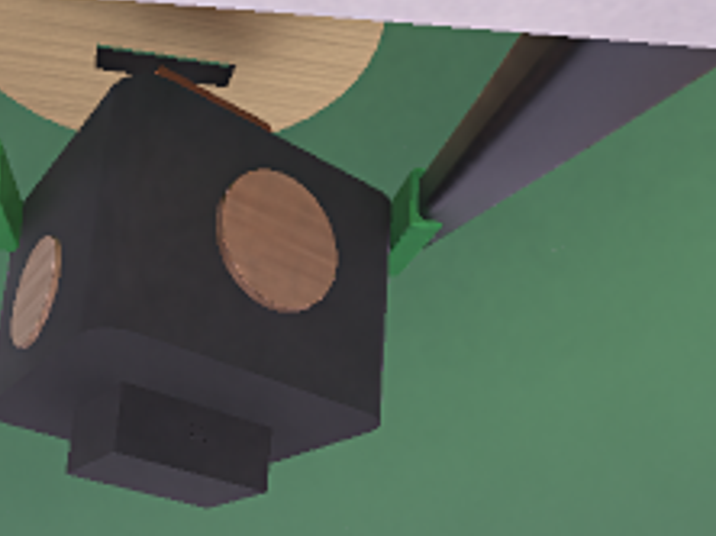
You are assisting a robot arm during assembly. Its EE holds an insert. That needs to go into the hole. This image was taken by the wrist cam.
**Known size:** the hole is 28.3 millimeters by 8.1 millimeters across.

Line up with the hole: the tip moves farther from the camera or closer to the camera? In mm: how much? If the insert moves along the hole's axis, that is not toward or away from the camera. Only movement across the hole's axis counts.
farther, 0.3 mm
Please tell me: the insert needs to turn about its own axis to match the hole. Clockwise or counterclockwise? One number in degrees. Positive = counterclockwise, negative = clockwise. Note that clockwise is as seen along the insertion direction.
+20
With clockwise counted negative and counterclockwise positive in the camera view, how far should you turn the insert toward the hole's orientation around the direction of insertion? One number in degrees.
+20°
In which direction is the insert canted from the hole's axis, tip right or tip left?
right
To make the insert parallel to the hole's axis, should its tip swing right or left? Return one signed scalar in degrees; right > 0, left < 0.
-4
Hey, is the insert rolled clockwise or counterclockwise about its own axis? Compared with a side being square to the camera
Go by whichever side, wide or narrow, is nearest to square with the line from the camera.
clockwise
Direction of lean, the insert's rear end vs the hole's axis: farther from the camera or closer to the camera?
closer
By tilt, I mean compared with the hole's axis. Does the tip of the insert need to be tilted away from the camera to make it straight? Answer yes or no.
no
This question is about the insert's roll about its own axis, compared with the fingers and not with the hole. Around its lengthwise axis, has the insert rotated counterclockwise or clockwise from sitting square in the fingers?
clockwise
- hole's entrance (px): (164,66)
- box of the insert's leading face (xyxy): [144, 65, 269, 140]
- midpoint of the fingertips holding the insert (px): (199,239)
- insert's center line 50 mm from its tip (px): (182,330)
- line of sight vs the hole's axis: 57°
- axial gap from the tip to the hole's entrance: 8.0 mm
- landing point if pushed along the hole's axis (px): (209,67)
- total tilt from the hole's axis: 9°
